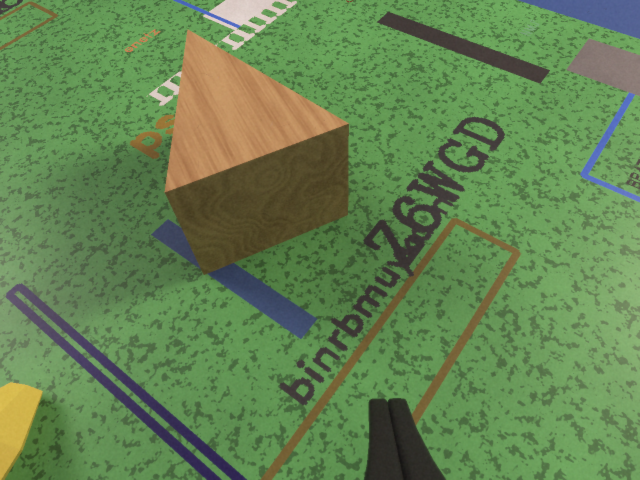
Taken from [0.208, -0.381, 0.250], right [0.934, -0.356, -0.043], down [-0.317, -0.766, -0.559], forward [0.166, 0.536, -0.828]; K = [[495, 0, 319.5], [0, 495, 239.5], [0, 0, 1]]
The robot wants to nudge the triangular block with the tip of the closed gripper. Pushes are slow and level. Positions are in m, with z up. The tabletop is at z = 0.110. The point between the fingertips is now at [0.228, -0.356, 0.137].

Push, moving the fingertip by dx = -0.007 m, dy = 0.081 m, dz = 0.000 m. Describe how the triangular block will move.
It slides along with almost no turn.

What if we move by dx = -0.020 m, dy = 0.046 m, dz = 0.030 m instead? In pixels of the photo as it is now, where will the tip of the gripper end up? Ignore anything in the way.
[220, 201]

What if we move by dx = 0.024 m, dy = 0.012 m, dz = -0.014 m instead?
[446, 348]

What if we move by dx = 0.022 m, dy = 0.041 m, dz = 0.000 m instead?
[397, 234]
